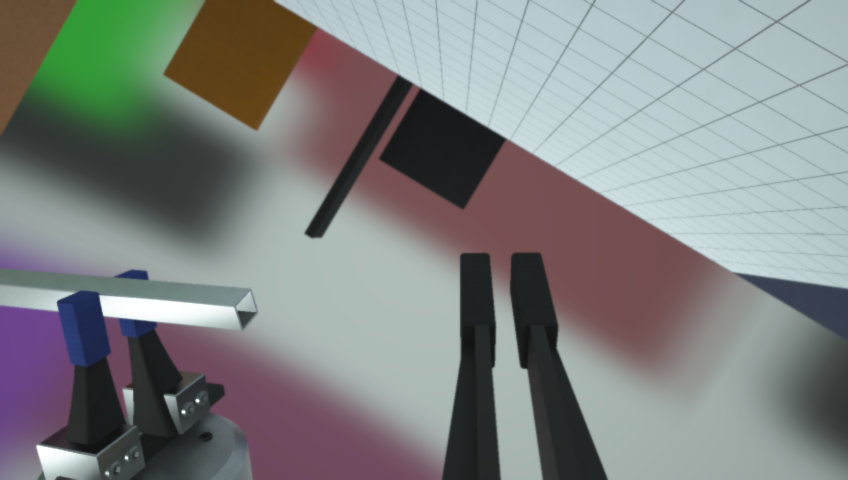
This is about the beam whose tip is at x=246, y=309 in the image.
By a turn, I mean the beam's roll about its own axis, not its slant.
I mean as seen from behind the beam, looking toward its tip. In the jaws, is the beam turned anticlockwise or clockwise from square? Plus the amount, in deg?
14° clockwise
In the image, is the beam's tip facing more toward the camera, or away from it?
Toward
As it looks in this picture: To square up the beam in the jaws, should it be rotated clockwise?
Yes
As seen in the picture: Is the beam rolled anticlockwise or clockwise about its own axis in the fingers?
Anticlockwise
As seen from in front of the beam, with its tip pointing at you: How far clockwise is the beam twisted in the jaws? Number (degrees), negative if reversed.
-14
